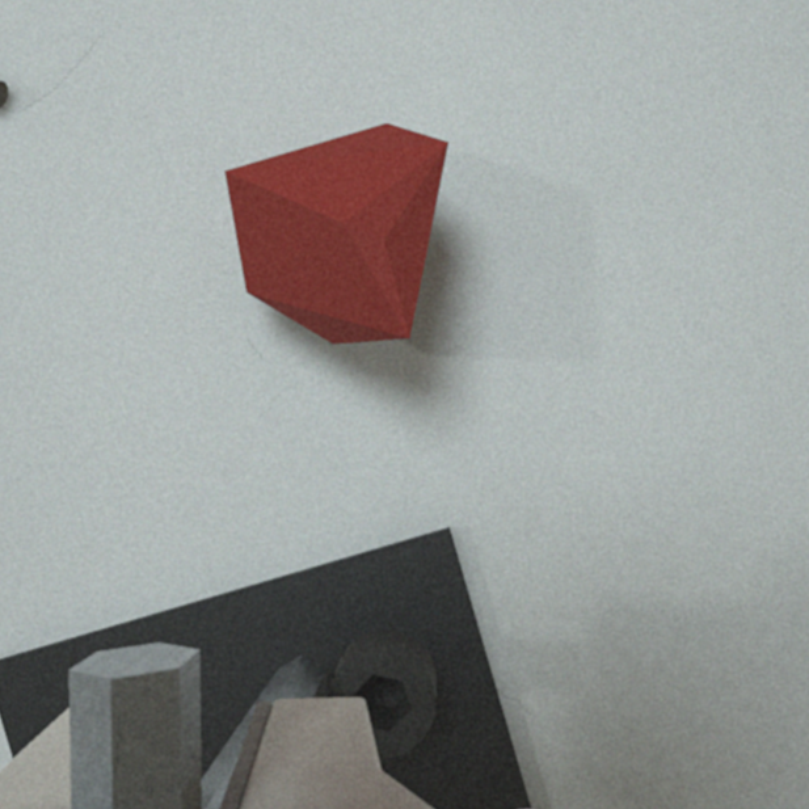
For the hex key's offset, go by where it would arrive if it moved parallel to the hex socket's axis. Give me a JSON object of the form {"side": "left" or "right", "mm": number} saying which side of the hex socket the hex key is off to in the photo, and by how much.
{"side": "left", "mm": 11.3}

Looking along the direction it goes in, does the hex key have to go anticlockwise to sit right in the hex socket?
Yes

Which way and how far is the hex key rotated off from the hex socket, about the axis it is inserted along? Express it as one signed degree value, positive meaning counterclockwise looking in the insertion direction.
-15°
